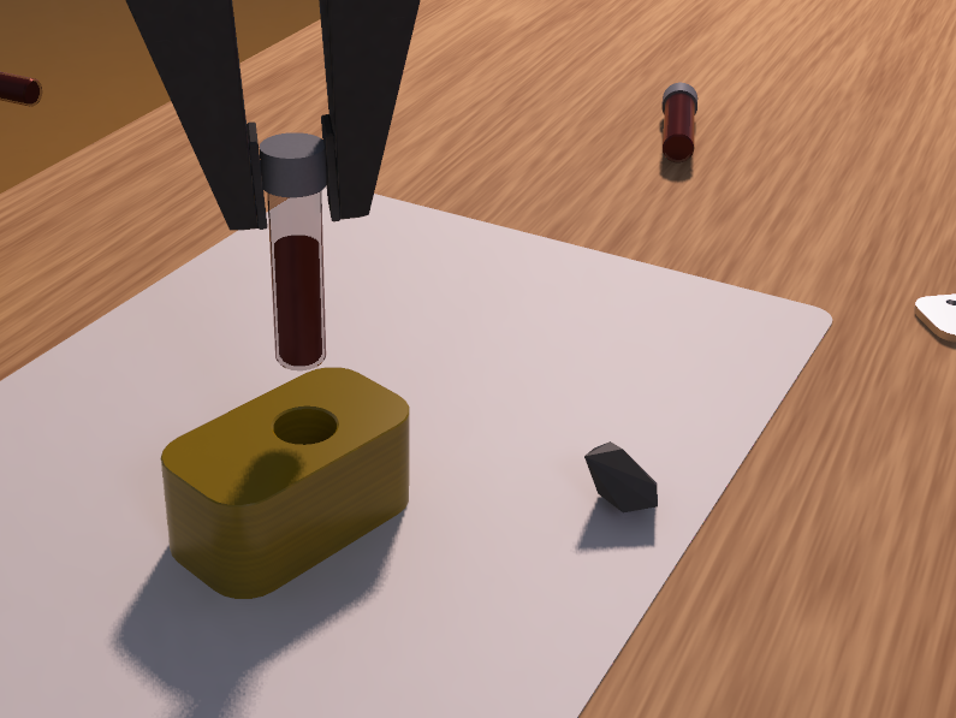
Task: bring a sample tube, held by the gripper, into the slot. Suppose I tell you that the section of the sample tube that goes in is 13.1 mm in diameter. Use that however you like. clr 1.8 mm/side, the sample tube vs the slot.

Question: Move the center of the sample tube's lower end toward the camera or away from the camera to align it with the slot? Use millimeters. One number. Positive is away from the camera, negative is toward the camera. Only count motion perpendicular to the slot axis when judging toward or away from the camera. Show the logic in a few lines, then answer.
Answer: Bottom at (300, 358), slot at (305, 425)
Gap along the axis ≈ 18.0 mm
Pushed straight in, it lands at (303, 416)
Its miss has a component of 8.2 px away from the camera
Scale that way ≈ 2.15 px/mm
Offset = 8.2 / 2.15 = 3.8 mm
Final answer: -3.8

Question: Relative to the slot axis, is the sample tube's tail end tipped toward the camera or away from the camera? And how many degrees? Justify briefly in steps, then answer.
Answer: Bottom at (300, 358)
50 mm back along its center line: (294, 181)
If it were straight, that would be at (294, 181)
The difference has a component of 0.0 px away from the camera
At about 1.72 px/mm, that's 0.0 / 1.72 = 0.0 mm
Its tail end leans asin(0.0 / 50) = 0° that way
Final answer: 0°
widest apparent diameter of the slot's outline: 64 px
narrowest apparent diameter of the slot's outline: 36 px
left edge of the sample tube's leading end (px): (278, 359)
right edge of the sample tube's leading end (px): (323, 357)
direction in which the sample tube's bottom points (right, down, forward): [0.00, 0.88, 0.48]
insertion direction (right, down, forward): [0.00, 0.88, 0.48]
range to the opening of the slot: 36.1 cm
